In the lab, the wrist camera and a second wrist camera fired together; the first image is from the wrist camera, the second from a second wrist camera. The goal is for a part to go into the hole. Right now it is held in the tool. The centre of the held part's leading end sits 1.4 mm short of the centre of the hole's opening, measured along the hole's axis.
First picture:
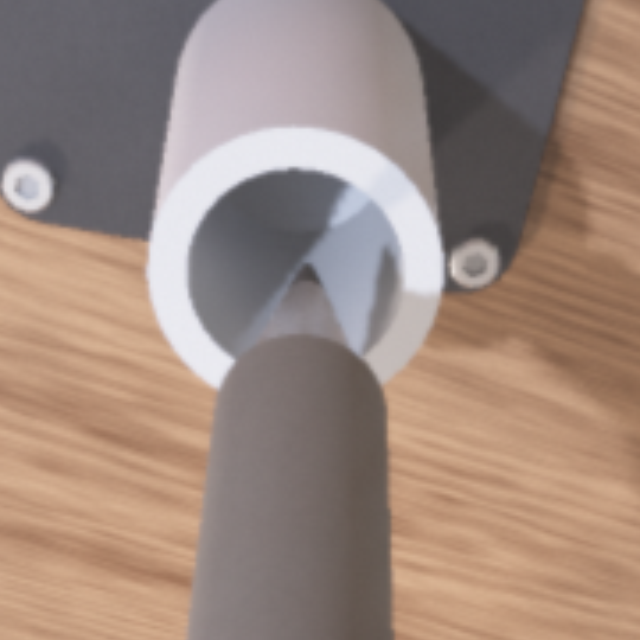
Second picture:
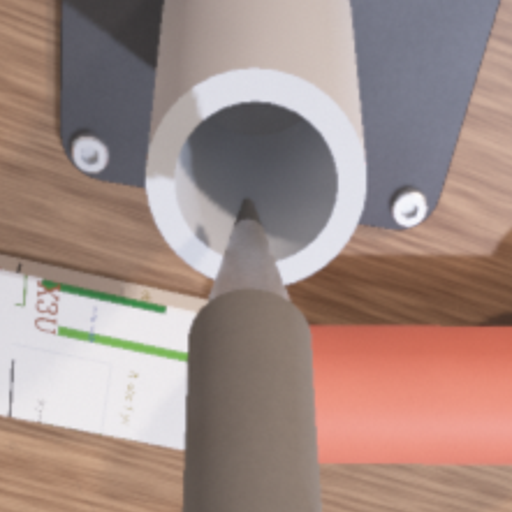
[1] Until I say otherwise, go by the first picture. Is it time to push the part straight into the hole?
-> Yes. It's lined up and straight, so guide it straight in.
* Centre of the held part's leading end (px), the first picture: (307,270)
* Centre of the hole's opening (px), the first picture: (295,278)
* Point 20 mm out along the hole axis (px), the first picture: (293,372)
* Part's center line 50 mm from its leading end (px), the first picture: (295,531)
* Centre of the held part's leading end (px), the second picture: (247,203)
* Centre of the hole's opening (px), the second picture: (256,187)
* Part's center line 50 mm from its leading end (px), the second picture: (251,450)
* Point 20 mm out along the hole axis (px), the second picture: (256,271)
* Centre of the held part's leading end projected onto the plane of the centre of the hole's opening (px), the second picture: (247,197)
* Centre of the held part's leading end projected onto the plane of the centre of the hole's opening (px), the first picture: (307,264)
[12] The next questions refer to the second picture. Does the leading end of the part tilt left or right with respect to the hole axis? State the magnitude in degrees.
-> Left, 1 degree
